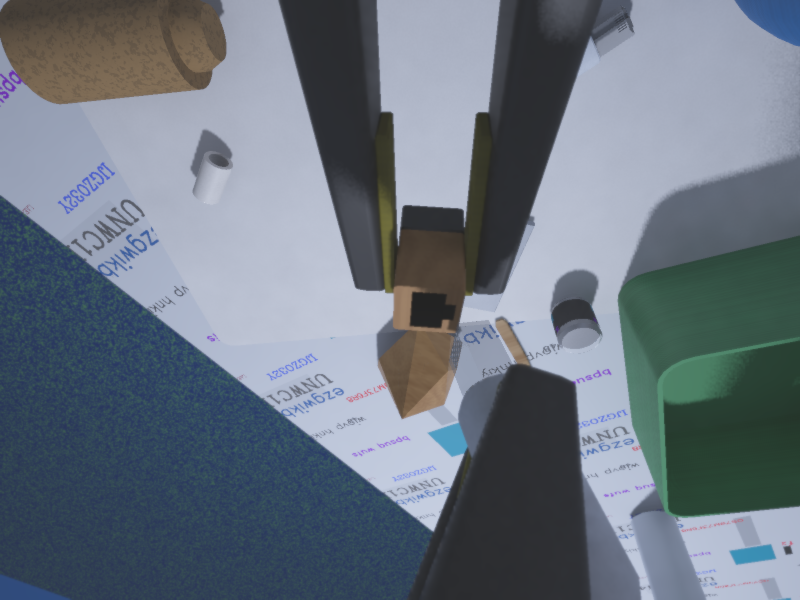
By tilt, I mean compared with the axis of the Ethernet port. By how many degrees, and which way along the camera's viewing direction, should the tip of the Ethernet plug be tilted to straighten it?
7° toward the camera
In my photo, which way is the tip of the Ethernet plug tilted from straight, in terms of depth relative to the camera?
Away from the camera
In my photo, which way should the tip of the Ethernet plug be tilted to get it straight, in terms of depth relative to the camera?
Toward the camera
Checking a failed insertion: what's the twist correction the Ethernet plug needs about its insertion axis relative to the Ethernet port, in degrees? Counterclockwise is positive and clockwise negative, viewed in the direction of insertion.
4°
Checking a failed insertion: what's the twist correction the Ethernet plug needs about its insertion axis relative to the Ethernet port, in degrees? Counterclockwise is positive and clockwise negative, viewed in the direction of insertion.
4°
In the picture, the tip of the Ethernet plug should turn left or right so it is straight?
right
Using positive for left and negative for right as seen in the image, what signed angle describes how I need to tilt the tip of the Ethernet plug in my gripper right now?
-18°
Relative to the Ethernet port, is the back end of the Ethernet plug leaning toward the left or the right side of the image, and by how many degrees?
Toward the right side, 18 degrees
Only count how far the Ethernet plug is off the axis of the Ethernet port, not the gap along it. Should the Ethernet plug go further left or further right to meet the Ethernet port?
left
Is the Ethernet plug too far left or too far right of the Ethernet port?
right
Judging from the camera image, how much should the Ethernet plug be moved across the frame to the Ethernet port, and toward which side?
8.4 mm toward the left
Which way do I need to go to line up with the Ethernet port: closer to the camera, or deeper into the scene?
Closer to the camera.
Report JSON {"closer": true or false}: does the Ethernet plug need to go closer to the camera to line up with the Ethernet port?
{"closer": true}
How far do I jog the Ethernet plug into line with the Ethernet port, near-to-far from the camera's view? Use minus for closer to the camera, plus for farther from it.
-5.3 mm
